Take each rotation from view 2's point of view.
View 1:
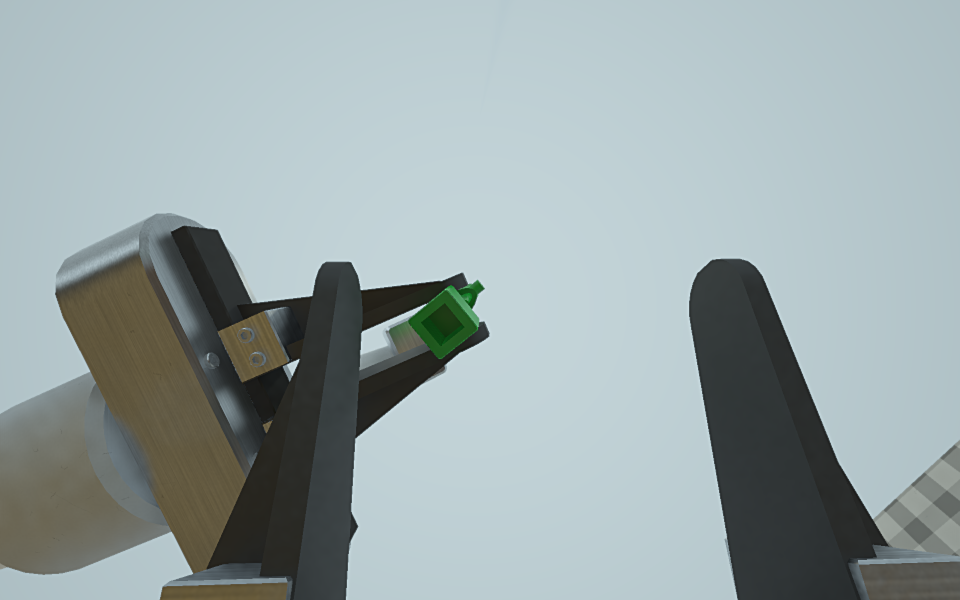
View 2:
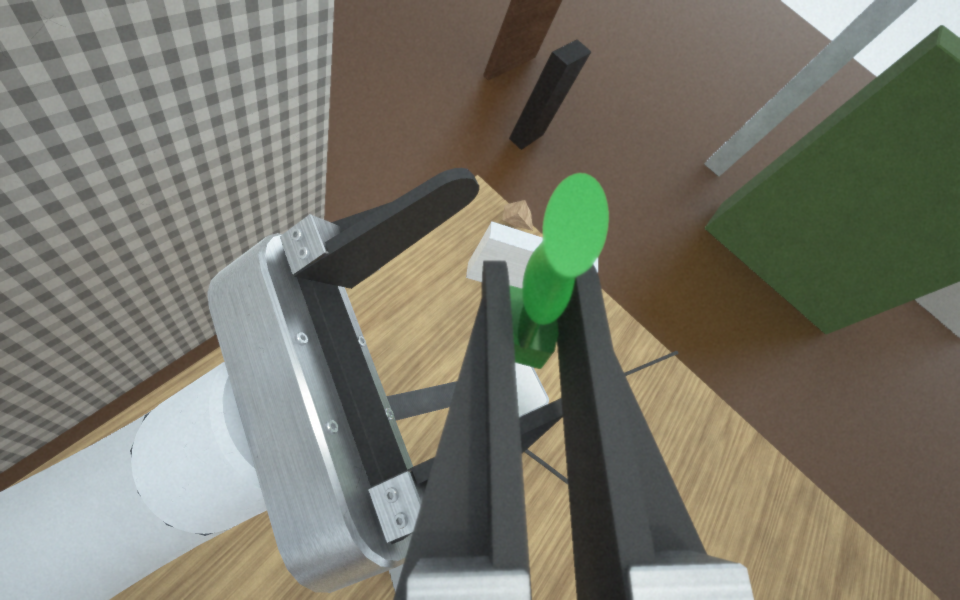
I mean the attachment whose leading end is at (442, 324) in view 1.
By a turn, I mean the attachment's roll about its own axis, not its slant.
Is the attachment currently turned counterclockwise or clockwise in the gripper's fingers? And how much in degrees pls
Clockwise, 15.6°
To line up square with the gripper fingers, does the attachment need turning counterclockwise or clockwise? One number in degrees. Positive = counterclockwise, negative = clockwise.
15.6
